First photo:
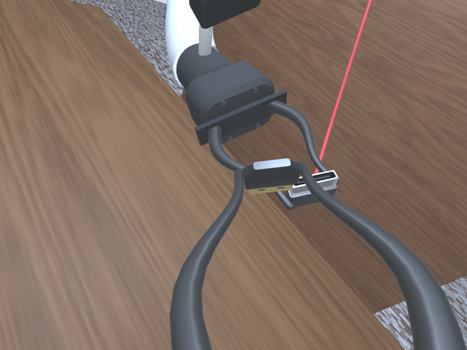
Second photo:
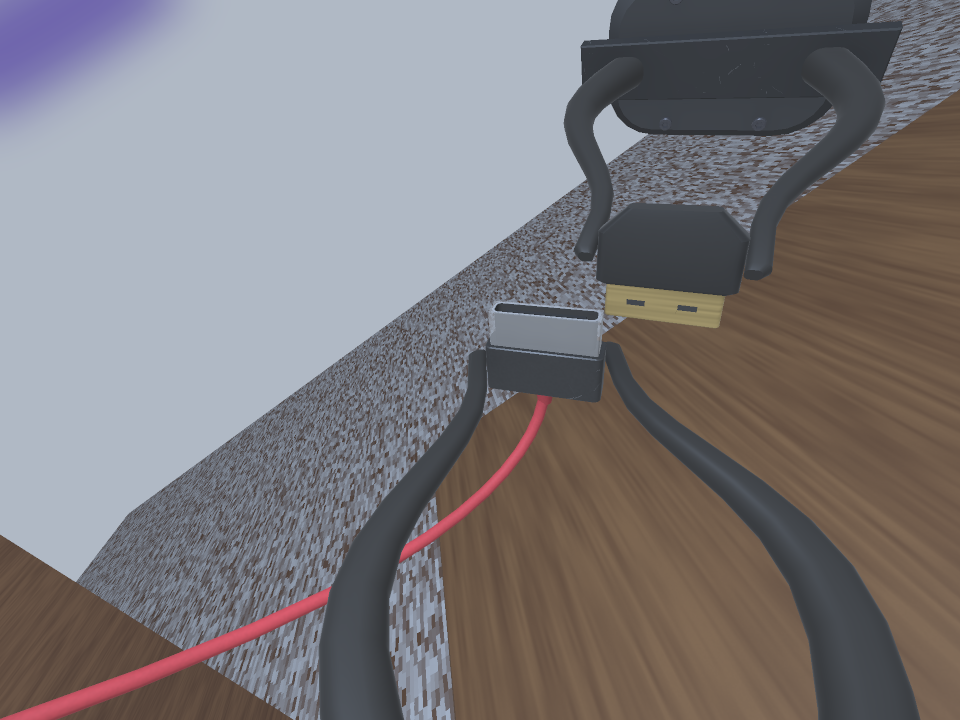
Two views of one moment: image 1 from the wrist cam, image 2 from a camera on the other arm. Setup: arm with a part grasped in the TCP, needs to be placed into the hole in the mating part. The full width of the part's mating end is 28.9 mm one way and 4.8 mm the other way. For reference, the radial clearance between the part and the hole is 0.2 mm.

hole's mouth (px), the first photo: (313, 178)
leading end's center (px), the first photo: (270, 189)
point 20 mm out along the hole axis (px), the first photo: (318, 160)
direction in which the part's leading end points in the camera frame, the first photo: [0.10, 0.56, 0.82]
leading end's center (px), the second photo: (659, 317)
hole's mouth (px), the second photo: (545, 311)
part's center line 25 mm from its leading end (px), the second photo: (672, 224)
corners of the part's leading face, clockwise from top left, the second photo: (607, 307), (719, 321), (718, 329), (603, 314)
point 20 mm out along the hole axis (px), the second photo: (545, 243)
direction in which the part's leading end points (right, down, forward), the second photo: [0.06, 0.86, 0.50]
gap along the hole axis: 0.5 mm
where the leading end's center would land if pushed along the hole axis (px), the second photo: (659, 319)
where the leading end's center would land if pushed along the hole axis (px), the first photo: (270, 189)
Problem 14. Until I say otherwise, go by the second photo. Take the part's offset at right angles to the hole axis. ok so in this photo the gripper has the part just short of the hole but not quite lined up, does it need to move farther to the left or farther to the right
farther to the left
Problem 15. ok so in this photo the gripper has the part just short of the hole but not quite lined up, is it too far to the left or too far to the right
too far to the right
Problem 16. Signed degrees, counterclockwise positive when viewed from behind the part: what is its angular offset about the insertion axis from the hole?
-6
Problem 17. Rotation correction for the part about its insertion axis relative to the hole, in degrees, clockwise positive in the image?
-6
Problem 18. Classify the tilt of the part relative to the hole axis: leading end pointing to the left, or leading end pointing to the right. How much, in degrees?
0 deg
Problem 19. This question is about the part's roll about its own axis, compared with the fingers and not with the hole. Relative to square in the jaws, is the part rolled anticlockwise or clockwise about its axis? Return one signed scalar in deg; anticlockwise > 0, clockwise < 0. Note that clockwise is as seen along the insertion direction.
1
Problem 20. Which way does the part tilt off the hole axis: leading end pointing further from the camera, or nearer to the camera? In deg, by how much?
nearer, 3 deg
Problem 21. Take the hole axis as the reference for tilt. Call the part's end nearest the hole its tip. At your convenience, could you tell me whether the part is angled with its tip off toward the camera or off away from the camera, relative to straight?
Toward
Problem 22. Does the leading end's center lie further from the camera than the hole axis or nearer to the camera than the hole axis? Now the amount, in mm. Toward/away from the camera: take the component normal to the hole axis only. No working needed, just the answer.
nearer, 1.1 mm
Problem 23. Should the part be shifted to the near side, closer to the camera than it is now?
No
